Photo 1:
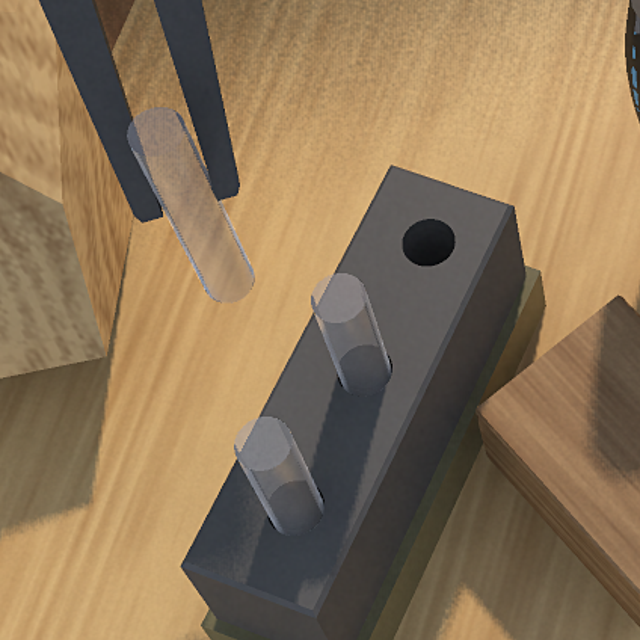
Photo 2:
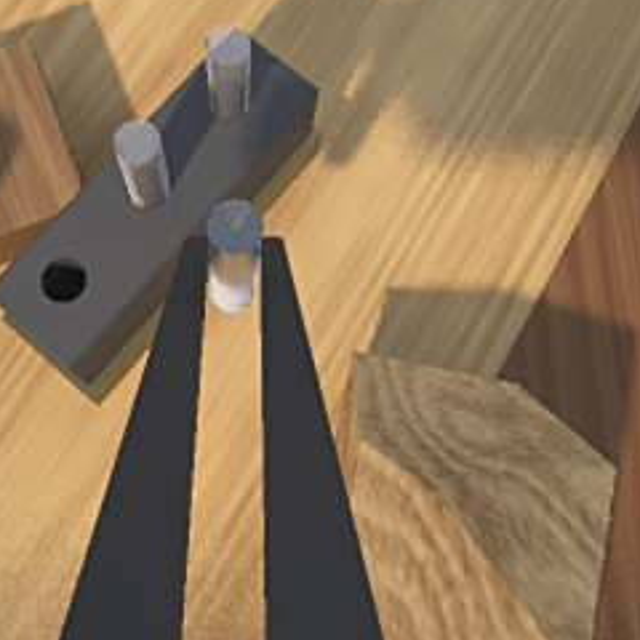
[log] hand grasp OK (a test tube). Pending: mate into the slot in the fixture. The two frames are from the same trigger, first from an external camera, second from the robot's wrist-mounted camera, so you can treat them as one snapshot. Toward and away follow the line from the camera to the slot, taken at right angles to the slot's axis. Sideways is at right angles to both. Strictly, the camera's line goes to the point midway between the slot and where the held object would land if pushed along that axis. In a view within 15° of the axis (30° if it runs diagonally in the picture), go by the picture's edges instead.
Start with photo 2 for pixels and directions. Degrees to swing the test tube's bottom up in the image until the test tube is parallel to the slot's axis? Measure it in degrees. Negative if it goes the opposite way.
0
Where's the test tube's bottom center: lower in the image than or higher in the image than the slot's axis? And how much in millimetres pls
lower, 2.9 mm
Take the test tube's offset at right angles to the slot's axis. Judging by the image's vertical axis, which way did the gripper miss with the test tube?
Down
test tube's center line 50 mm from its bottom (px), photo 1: (164, 149)
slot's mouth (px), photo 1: (428, 242)
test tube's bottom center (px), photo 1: (230, 282)
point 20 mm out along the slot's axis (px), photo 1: (415, 192)
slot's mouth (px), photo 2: (64, 280)
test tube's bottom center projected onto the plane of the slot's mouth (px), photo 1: (233, 288)
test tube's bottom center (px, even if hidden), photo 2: (232, 291)
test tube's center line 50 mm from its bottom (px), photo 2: (234, 235)
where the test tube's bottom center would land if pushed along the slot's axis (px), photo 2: (232, 293)
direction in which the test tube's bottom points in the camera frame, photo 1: [0.01, 0.52, 0.85]
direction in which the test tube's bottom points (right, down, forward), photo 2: [-0.03, 0.34, 0.94]
